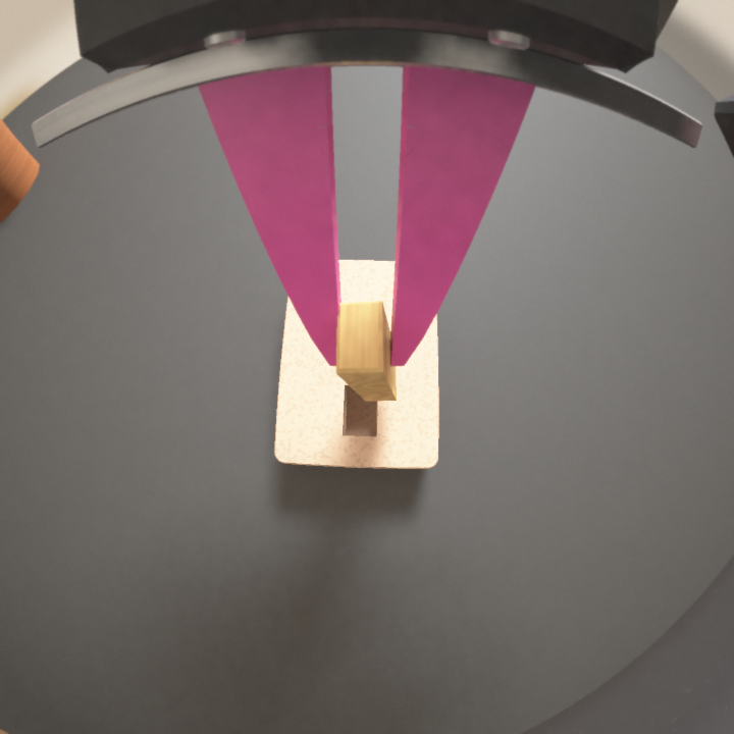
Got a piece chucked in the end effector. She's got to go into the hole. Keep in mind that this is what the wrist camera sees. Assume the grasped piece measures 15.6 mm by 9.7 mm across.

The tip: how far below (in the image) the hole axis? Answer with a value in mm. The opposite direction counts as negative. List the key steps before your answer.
Tip at (381, 377), hole at (360, 410)
Gap along the axis ≈ 11.8 mm
Pushed straight in, it lands at (379, 384)
Its miss has a component of 26.7 px up in the image
Scale that way ≈ 2.82 px/mm
Offset = 26.7 / 2.82 = 9.5 mm
Final answer: -9.5
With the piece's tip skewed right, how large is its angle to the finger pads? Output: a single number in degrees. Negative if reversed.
9
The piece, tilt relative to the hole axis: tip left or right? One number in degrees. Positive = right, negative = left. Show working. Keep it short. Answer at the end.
Tip at (381, 377)
30 mm back along its center line: (367, 350)
If it were straight, that would be at (386, 350)
The difference has a component of 19.0 px left
At about 4.23 px/mm, that's 19.0 / 4.23 = 4.5 mm
Its rear end leans asin(4.5 / 30) = 9° that way, so its tip points right
Final answer: 9
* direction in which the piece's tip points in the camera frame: [0.15, 0.24, 0.96]
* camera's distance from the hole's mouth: 12.1 cm
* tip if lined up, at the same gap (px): (359, 406)
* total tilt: 9°
